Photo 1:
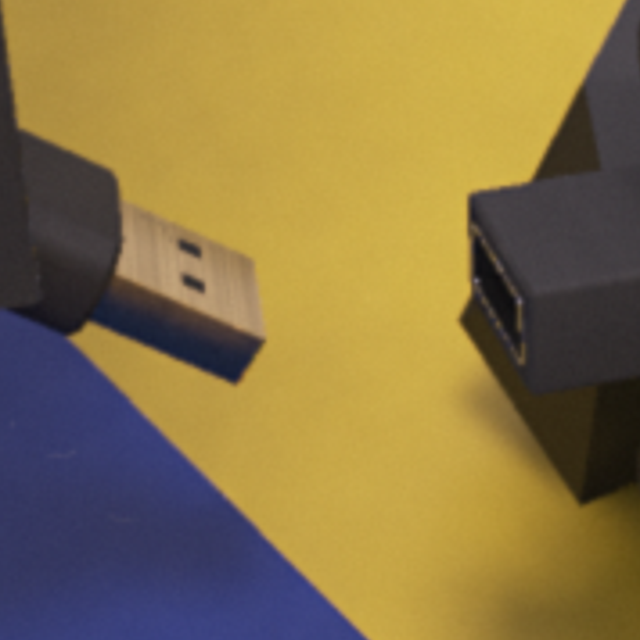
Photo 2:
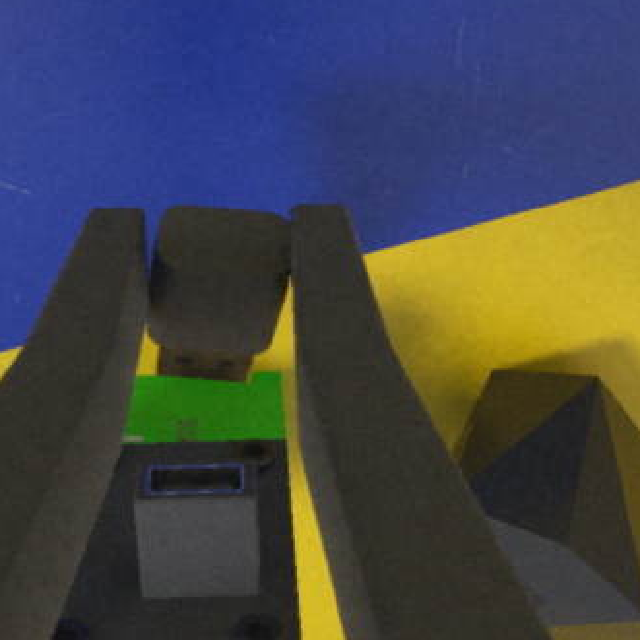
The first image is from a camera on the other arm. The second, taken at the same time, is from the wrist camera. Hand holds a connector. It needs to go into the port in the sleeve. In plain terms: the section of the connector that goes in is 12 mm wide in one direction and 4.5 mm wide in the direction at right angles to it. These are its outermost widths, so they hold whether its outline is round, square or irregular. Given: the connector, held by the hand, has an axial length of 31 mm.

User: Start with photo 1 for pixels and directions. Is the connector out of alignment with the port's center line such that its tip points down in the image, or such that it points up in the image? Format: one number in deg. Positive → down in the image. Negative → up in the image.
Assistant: +32

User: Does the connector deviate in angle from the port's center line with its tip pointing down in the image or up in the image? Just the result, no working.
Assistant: down

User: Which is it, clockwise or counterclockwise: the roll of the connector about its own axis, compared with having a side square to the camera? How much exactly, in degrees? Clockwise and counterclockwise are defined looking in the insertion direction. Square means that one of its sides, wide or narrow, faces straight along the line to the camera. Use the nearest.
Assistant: 24° clockwise

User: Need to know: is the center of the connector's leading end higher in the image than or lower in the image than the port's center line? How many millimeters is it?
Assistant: 0.9 mm higher

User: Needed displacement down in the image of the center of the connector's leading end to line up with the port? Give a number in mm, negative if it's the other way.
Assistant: +0.9

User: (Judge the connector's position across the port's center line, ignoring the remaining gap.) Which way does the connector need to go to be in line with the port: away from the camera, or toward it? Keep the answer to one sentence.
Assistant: It needs to go toward the camera.

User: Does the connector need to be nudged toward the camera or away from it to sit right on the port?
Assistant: Toward it

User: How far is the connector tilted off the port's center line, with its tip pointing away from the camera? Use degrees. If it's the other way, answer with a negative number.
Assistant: +11

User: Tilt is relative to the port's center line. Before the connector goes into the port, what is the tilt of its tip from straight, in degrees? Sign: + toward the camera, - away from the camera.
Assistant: -11°
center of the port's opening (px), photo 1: (497, 292)
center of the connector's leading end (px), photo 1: (248, 322)
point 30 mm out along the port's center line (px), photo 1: (88, 362)
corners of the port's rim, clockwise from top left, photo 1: (473, 225), (520, 303), (522, 362), (475, 282)
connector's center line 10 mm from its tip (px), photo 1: (122, 266)
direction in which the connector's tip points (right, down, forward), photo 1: [0.85, 0.34, 0.40]
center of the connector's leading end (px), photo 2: (202, 363)
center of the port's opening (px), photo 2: (196, 478)
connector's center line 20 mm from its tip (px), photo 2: (216, 290)
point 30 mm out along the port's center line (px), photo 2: (184, 282)
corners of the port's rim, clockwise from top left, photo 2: (151, 468), (241, 466), (242, 489), (149, 491)
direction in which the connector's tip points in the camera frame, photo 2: [-0.10, 0.55, 0.83]
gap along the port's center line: 18.1 mm
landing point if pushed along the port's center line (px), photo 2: (208, 478)
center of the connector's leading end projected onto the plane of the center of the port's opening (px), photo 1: (490, 281)

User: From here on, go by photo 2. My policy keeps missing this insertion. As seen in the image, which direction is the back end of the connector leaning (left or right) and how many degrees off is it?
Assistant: Right, 5 degrees

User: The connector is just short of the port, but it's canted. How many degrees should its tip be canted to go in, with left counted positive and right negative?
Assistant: -5°
